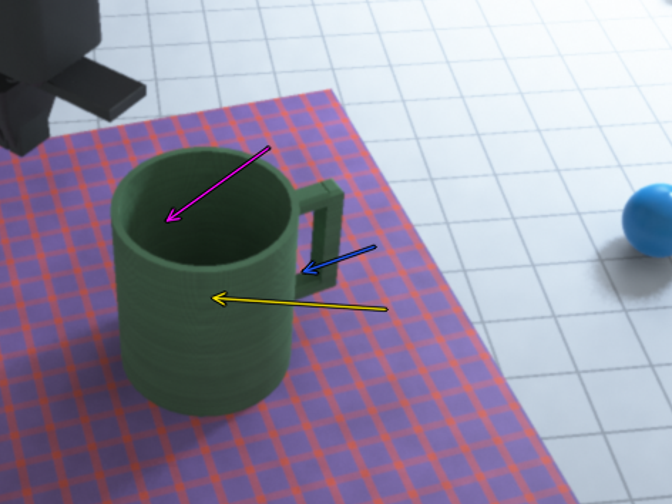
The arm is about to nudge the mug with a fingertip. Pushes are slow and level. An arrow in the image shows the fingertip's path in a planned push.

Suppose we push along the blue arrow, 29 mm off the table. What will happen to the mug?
It slides along with almost no turn.
